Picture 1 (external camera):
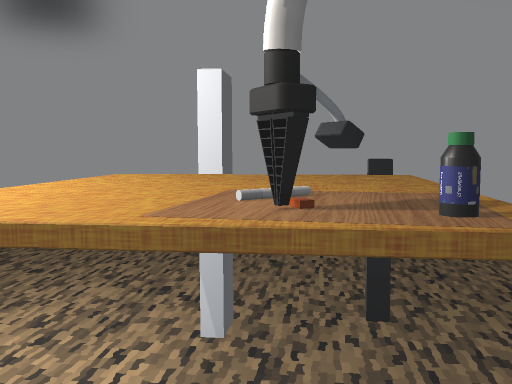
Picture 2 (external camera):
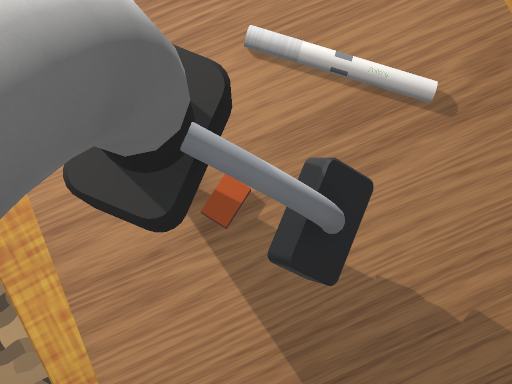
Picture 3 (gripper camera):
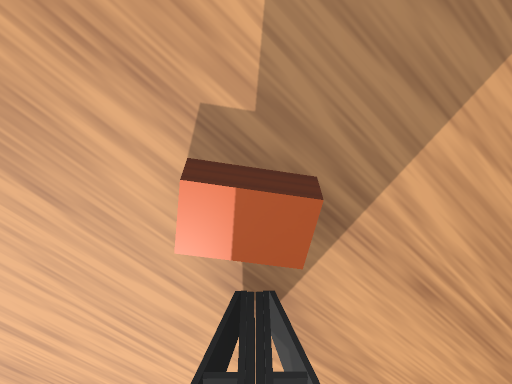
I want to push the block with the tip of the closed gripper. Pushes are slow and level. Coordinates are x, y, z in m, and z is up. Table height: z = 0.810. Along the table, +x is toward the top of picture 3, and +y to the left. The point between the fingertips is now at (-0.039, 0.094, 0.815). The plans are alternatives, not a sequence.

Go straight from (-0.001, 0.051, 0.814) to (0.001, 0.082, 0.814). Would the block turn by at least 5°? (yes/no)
yes

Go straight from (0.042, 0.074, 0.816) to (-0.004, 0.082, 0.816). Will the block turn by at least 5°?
Yes

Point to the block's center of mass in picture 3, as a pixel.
(246, 214)

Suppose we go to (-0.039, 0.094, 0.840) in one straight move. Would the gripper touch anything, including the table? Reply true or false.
false

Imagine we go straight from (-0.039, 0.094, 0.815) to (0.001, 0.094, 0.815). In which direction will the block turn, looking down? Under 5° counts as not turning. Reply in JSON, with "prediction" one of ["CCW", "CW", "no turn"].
{"prediction": "CCW"}

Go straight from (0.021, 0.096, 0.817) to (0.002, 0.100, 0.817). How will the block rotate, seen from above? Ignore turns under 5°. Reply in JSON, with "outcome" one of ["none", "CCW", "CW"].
{"outcome": "CCW"}

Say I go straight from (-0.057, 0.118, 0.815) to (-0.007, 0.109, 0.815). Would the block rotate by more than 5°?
Yes.

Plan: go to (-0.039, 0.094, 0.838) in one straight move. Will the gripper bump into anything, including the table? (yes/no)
no

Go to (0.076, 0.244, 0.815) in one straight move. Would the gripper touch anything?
Yes
